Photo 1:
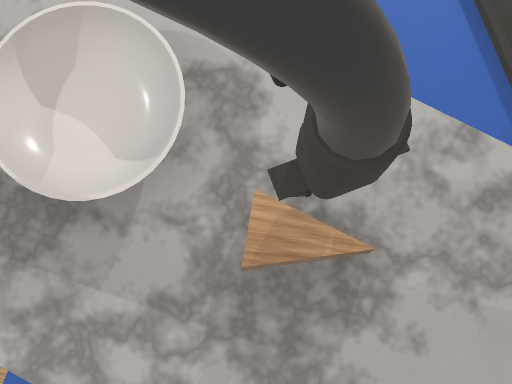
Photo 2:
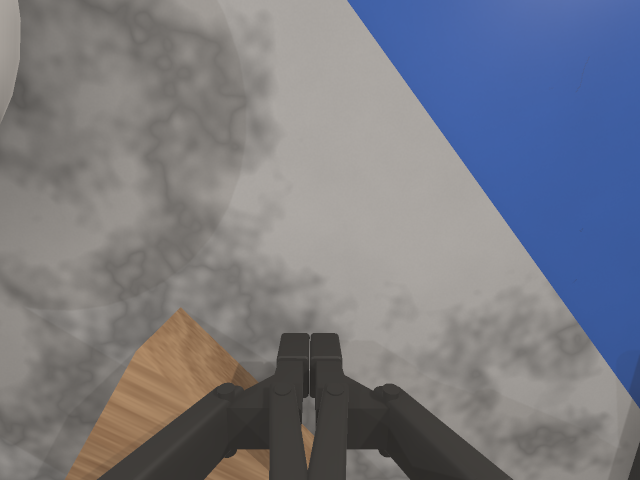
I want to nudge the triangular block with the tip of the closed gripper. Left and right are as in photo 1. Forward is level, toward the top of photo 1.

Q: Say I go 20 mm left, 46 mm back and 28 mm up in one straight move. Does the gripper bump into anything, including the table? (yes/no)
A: yes
